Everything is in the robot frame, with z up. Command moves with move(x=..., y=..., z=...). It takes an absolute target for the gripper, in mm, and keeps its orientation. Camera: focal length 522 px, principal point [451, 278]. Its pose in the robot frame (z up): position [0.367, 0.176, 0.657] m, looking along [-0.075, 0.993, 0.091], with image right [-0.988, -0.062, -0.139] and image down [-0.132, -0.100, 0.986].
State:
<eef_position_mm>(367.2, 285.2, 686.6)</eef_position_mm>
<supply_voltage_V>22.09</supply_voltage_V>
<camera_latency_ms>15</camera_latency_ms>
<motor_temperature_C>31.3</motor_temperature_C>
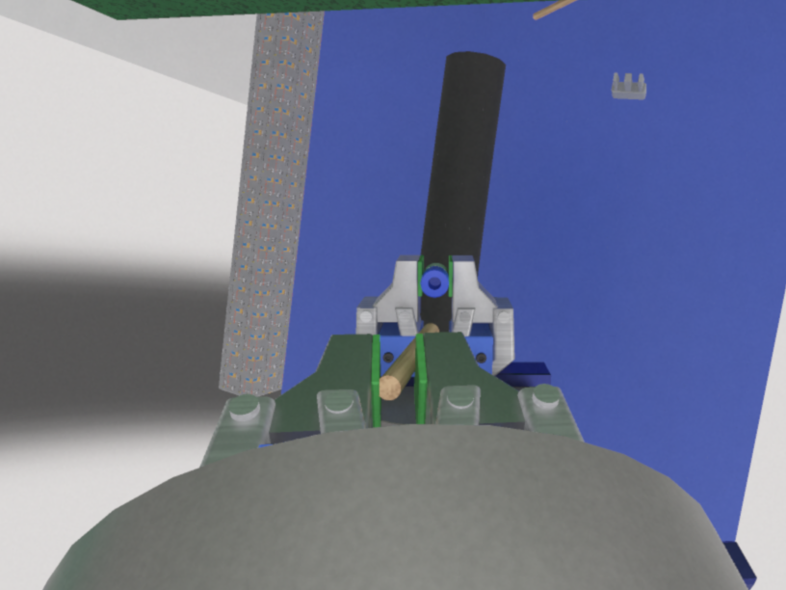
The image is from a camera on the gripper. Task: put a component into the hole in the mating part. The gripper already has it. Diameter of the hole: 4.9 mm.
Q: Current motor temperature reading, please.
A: 31.3 C

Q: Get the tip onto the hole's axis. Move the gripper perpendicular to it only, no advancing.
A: move(x=368.3, y=285.0, z=681.0)

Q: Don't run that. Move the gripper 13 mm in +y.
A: move(x=367.2, y=298.2, z=686.6)
